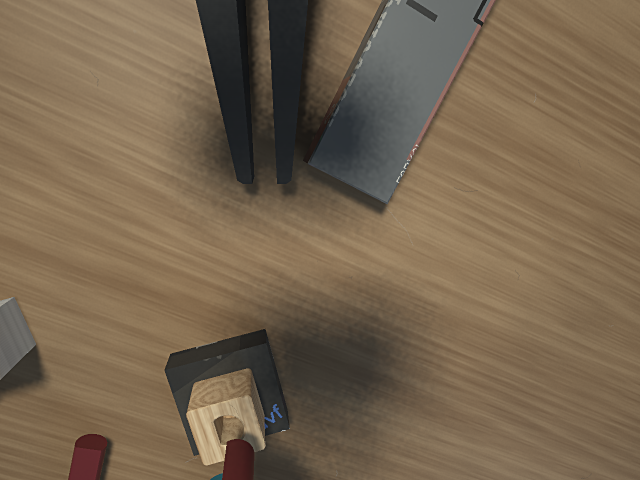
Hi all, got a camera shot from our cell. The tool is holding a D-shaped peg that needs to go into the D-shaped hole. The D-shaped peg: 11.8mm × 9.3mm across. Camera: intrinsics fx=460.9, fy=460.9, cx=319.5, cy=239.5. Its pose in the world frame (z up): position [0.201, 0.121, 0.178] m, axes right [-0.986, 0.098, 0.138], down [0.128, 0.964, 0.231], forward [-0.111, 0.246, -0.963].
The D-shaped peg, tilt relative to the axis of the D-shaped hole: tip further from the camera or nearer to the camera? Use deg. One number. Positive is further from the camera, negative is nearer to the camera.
0
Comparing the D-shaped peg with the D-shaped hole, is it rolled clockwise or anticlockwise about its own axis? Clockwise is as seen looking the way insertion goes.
Clockwise
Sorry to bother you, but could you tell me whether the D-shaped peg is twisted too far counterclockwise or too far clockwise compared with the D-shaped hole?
Clockwise
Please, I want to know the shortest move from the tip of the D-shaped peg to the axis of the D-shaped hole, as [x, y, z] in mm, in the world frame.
[3.8, -0.3, 0.0]
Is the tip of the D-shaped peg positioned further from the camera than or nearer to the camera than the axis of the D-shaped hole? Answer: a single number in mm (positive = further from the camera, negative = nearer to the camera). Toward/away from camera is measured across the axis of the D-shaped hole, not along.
-0.5
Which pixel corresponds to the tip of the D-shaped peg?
(236, 454)
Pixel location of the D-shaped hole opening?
(226, 431)
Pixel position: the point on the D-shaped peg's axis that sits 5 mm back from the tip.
(235, 465)
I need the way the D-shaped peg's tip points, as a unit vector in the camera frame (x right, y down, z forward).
[-0.11, -0.24, 0.96]
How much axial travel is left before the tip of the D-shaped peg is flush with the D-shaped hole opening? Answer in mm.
12.7 mm
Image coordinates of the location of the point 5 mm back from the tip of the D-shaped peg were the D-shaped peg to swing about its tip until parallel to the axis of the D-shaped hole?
(235, 465)
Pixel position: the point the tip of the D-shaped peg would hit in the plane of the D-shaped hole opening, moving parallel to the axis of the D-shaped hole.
(237, 430)
